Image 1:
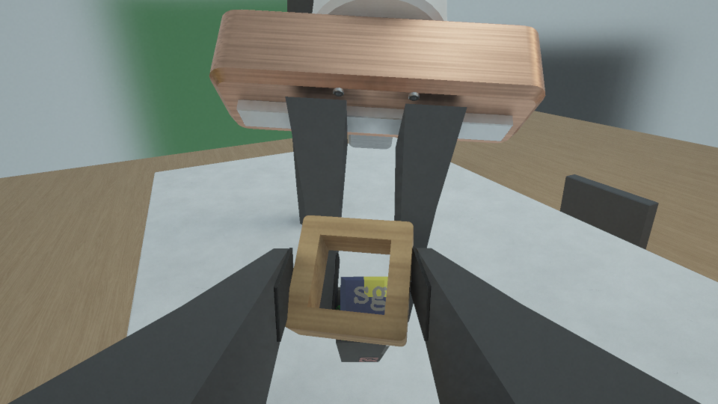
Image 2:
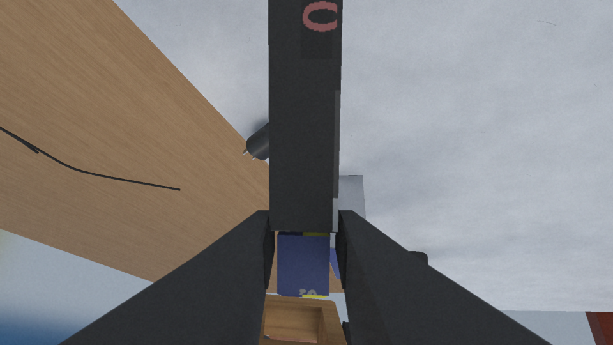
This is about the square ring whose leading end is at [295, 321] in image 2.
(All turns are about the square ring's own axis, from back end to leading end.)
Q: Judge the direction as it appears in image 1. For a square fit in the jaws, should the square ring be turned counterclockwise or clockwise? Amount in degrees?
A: 8° counterclockwise
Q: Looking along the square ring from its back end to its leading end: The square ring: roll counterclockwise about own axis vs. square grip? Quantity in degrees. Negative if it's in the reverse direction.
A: -8
